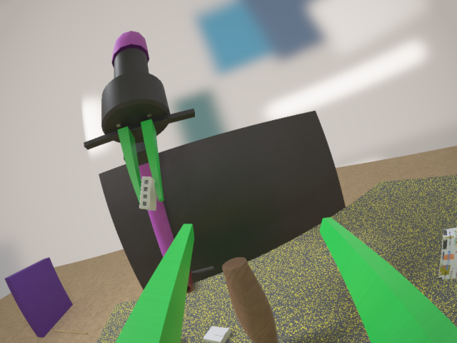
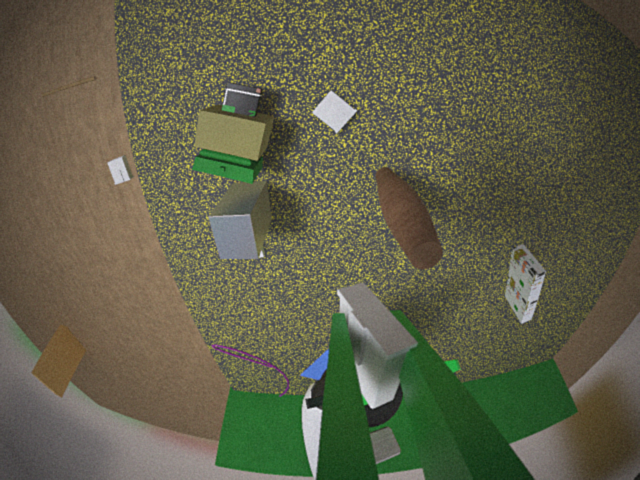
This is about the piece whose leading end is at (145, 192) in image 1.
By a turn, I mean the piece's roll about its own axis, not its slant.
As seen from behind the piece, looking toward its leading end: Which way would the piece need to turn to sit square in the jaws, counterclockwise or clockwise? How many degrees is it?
20° clockwise

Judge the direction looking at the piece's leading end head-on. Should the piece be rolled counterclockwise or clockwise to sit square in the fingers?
counterclockwise

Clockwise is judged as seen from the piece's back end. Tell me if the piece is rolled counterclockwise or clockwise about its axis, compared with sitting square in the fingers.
counterclockwise
